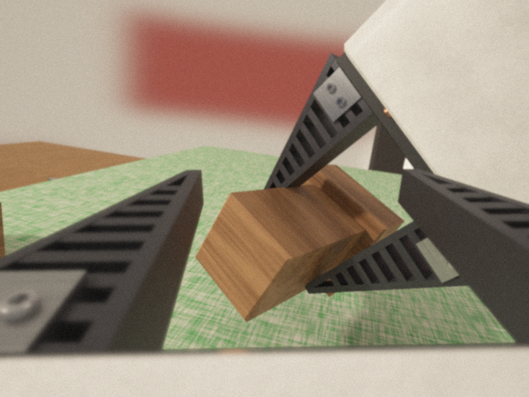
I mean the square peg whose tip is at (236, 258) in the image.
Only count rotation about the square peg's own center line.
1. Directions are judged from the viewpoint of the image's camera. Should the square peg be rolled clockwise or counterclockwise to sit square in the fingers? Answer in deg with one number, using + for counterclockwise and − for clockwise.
-17

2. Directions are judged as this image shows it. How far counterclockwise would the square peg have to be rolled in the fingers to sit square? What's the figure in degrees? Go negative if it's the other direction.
-17

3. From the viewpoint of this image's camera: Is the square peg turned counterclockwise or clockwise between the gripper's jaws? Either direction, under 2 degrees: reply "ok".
Counterclockwise
